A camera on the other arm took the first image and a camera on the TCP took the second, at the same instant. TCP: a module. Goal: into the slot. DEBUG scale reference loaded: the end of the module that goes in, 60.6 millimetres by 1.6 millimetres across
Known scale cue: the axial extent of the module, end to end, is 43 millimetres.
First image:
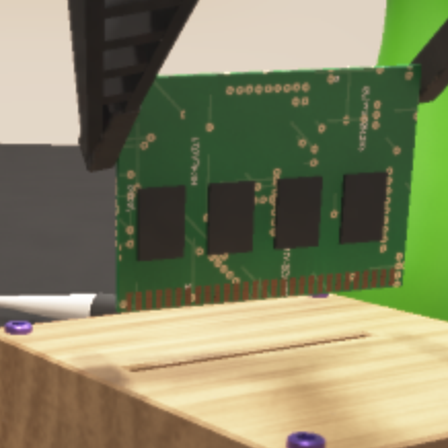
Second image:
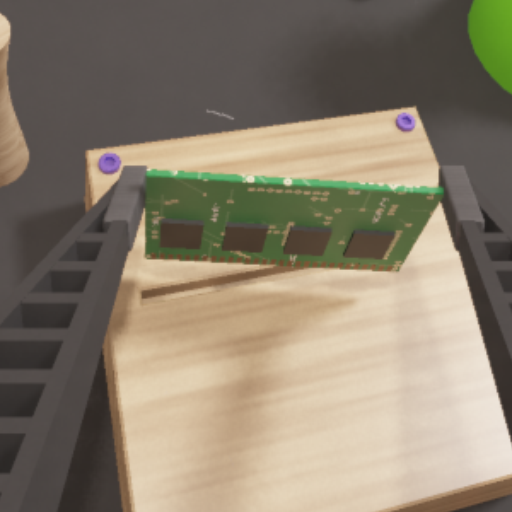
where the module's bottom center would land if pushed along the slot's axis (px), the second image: (266, 281)
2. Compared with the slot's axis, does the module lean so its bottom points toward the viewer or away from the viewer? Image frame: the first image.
away
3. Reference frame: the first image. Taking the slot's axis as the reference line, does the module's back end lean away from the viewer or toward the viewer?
toward
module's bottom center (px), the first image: (263, 298)
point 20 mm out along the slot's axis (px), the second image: (280, 237)
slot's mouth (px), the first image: (256, 350)
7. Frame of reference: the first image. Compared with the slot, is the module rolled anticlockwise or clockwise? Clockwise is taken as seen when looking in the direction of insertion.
clockwise
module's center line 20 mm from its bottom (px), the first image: (268, 196)
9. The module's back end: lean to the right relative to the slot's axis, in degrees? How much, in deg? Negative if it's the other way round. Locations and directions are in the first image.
-1.2
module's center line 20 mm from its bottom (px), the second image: (283, 228)
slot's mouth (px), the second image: (267, 273)
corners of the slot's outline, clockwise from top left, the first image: (123, 367), (363, 332), (374, 335), (133, 371)
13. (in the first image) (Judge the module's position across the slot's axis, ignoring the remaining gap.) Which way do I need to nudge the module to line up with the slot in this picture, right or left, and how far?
Left, 0.7 mm
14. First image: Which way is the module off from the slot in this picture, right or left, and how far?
Right, 0.7 mm
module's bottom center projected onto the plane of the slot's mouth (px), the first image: (259, 352)
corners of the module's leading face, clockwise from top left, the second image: (149, 252), (393, 265), (393, 272), (148, 259)
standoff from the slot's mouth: 10.8 mm
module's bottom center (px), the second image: (273, 262)
